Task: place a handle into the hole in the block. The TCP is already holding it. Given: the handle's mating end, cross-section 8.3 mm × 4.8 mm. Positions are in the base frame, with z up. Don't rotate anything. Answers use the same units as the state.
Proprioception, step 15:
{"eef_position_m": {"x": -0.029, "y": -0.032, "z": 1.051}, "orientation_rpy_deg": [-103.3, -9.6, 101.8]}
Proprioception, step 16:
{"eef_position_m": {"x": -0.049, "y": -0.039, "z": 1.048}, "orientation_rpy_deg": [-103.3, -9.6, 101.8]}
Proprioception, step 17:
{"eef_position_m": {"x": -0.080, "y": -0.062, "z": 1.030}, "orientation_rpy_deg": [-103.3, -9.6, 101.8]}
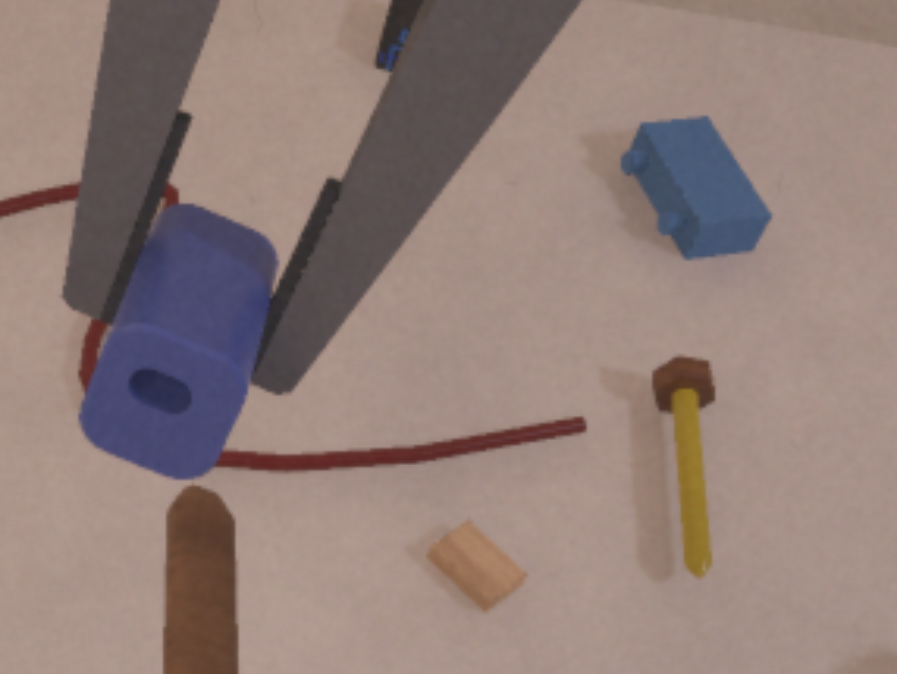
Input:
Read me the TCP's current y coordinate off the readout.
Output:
-0.062 m
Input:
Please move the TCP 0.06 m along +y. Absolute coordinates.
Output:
{"x": -0.080, "y": -0.002, "z": 1.030}
